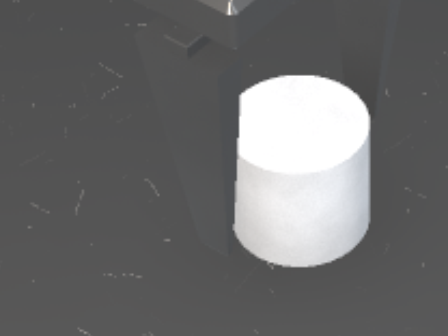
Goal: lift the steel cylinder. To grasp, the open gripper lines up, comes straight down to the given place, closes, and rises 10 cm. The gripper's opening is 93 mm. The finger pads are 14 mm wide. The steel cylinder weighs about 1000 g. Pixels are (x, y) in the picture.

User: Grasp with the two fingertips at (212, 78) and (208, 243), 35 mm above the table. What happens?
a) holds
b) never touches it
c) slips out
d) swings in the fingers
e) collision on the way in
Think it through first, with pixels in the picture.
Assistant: Way in: clear.
The fingers overlap it by 17 mm from their tips.
They meet a corner or a slope.
That's too steep for friction to hold.
Answer: c
